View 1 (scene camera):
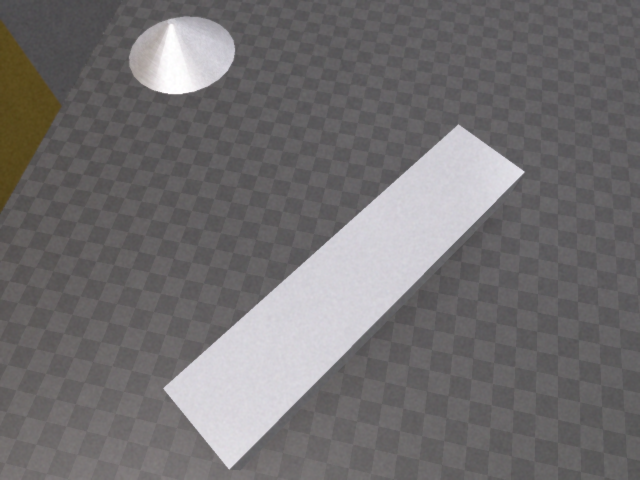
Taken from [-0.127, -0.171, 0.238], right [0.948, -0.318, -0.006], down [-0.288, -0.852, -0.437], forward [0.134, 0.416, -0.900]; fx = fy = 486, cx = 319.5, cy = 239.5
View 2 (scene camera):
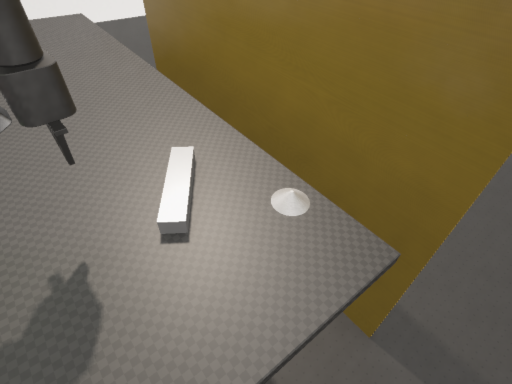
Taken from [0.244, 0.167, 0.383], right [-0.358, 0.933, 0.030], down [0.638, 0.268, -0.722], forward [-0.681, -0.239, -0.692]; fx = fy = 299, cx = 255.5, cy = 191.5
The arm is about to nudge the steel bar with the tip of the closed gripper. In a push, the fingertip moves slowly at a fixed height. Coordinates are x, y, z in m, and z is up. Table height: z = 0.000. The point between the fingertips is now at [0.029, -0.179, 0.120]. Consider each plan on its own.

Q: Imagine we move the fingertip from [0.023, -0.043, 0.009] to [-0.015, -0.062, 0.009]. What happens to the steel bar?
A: It slides along with almost no turn.

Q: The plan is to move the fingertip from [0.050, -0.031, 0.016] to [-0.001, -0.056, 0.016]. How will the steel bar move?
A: It slides along with almost no turn.

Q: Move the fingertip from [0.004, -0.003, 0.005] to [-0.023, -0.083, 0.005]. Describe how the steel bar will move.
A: It slides, and turns clockwise by about 25° (seen from above).

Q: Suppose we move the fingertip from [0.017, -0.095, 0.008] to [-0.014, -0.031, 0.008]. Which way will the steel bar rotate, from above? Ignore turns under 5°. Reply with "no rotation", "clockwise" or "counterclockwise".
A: counterclockwise

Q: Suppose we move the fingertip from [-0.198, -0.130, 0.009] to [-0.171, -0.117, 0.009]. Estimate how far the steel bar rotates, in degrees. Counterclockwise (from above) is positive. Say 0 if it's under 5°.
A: 0

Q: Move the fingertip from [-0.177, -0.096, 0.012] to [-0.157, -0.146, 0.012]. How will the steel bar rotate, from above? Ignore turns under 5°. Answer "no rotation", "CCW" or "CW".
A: CCW

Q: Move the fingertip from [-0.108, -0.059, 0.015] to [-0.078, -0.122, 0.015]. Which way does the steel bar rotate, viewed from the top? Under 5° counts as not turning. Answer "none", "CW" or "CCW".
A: CCW

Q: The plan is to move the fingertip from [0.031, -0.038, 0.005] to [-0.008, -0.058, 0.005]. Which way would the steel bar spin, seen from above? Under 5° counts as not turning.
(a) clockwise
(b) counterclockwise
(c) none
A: c

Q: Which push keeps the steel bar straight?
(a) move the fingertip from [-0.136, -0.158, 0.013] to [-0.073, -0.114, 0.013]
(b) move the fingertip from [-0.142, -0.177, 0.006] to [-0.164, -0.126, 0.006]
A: (a)
